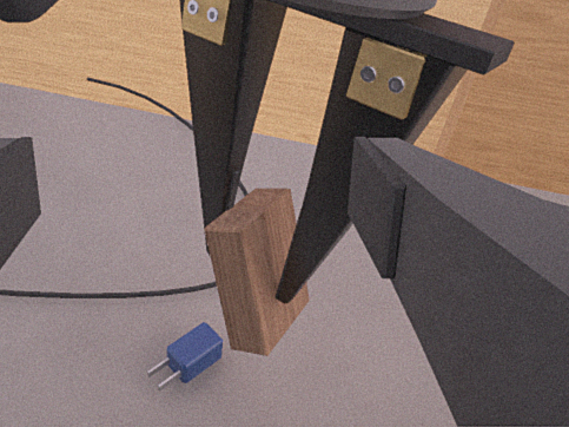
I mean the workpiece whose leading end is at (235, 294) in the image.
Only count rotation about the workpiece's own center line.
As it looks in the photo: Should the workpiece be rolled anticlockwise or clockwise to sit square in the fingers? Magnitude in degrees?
clockwise, 25 degrees
